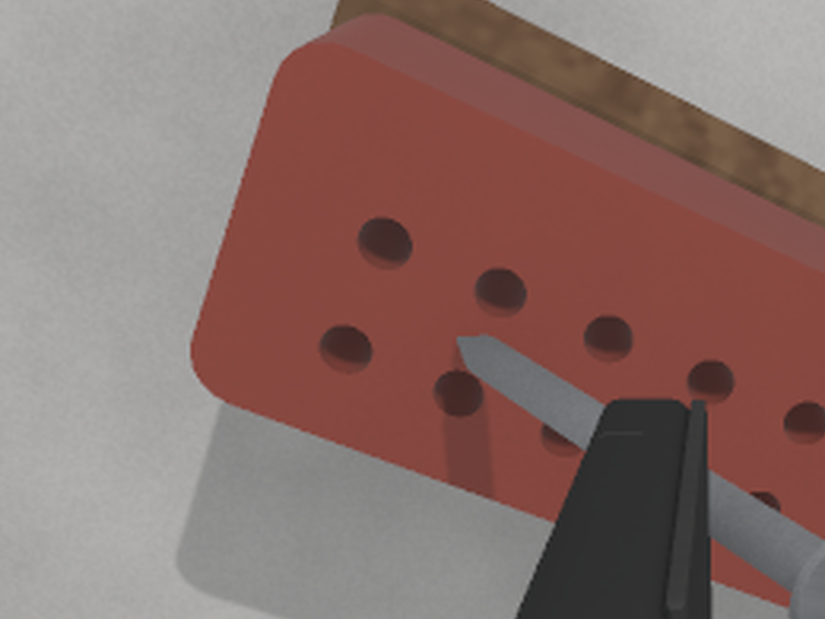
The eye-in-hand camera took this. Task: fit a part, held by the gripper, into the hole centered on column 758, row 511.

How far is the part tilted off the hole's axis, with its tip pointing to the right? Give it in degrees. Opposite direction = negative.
-28

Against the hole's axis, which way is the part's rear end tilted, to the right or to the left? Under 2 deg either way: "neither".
Right

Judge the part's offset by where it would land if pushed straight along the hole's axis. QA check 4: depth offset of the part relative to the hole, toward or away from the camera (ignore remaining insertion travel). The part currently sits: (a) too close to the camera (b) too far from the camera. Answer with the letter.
a
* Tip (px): (459, 339)
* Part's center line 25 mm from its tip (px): (560, 405)

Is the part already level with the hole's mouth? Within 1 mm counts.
Yes
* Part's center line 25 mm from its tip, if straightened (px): (437, 422)
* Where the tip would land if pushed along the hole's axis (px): (459, 338)
